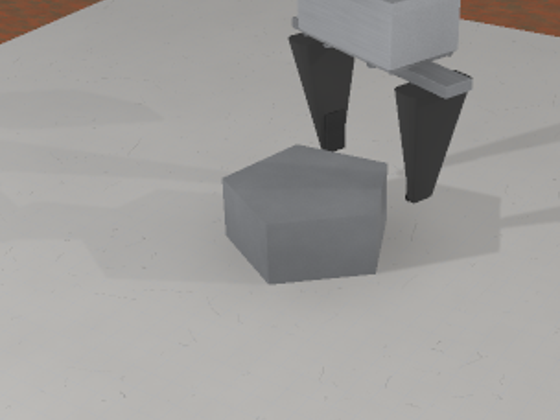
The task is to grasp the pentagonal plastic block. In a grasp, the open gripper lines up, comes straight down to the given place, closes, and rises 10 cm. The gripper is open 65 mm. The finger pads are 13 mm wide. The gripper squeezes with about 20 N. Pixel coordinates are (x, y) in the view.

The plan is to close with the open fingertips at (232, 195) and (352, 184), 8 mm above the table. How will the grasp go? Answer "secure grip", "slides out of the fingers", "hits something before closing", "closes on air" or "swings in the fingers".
slides out of the fingers
